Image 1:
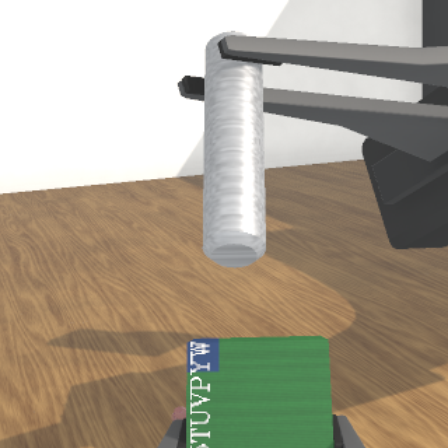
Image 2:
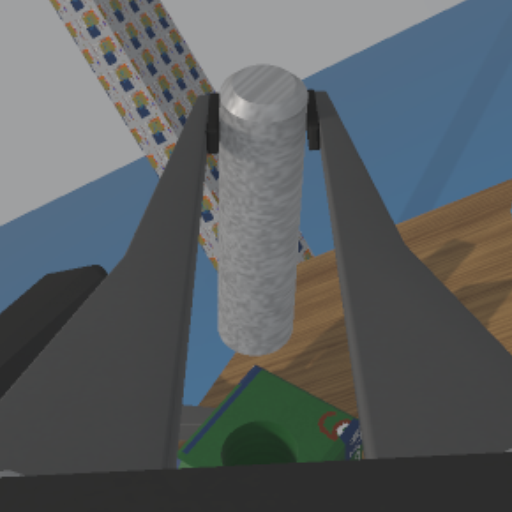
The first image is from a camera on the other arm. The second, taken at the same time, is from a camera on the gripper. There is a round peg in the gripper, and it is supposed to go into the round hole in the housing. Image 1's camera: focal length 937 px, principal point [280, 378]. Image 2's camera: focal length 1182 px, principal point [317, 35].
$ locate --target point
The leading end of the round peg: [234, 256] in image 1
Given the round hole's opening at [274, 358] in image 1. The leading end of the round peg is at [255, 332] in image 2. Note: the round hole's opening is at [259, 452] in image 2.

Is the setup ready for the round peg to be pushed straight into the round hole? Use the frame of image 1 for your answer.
No. Tilt the round peg's tail end 4° toward the camera, pivoting on its tip. Move the round peg 0.84 cm right and 0.62 cm away from the camera. Then slide it straight in.
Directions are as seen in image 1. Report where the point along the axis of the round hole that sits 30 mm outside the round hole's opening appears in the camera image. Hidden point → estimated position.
[270, 237]
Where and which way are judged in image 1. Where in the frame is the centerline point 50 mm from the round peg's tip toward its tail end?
[233, 80]
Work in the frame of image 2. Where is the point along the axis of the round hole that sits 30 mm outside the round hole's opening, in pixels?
[254, 346]
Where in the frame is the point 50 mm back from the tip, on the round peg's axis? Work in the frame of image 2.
[262, 134]
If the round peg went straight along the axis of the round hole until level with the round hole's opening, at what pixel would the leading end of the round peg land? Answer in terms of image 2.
[258, 408]
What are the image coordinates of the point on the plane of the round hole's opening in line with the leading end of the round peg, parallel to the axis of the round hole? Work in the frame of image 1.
[235, 348]
